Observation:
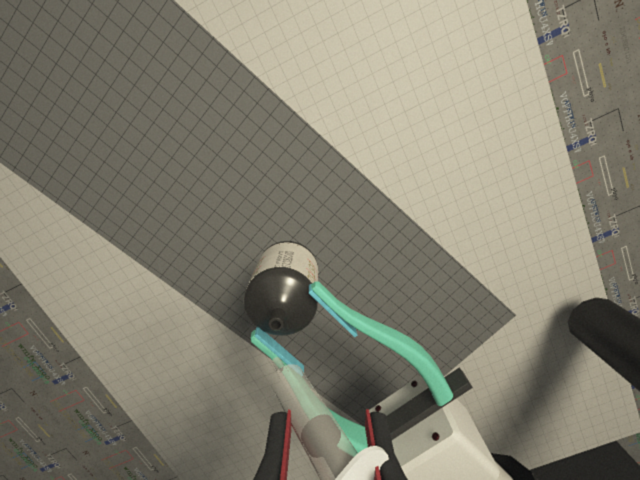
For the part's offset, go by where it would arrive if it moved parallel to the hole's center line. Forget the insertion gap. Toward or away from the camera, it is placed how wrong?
Too far away from the camera
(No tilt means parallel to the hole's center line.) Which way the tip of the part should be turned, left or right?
It should be turned to the right.
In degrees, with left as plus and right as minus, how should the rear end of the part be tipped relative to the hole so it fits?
+27°
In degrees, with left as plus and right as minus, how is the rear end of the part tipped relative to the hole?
-27°
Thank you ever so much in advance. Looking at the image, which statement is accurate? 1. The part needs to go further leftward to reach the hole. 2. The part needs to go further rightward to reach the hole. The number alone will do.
1
